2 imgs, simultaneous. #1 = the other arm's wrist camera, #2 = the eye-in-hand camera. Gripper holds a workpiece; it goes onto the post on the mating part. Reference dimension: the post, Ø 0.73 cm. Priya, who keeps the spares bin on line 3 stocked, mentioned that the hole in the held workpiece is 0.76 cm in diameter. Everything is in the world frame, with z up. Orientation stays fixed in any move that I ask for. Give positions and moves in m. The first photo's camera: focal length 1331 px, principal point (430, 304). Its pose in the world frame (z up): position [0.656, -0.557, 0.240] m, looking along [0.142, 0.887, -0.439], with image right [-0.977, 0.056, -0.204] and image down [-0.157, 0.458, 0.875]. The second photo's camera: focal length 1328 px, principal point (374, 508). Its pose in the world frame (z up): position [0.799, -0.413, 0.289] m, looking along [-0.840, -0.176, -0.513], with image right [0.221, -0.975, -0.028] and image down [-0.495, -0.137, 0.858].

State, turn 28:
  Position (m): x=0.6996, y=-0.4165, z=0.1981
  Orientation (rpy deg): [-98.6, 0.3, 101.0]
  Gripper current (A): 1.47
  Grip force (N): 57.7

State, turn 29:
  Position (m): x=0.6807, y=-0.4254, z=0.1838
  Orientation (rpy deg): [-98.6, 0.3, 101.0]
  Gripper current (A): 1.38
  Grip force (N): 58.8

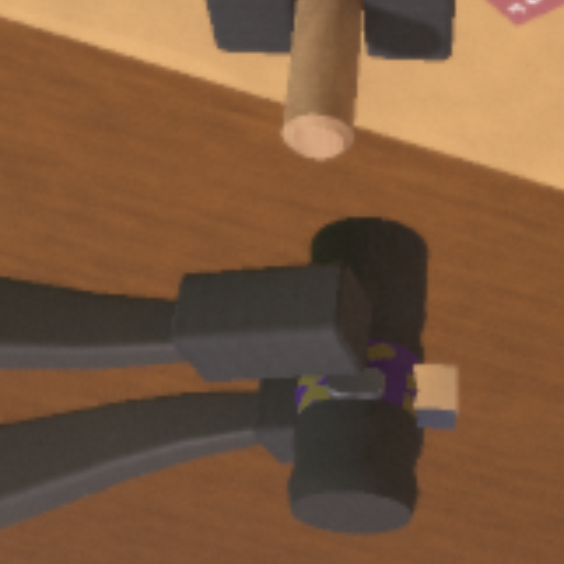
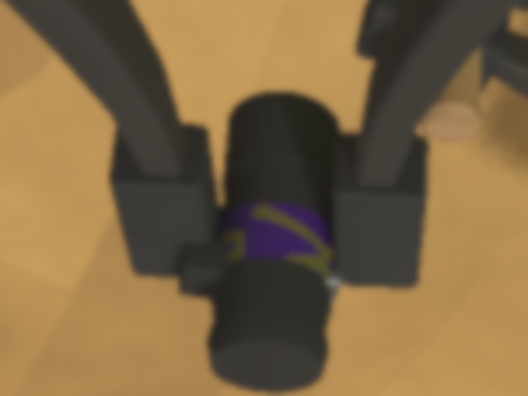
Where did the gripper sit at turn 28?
x=0.6996, y=-0.4165, z=0.1981
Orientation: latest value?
[-98.6, 0.3, 101.0]
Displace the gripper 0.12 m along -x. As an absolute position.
x=0.5607, y=-0.4254, z=0.1838
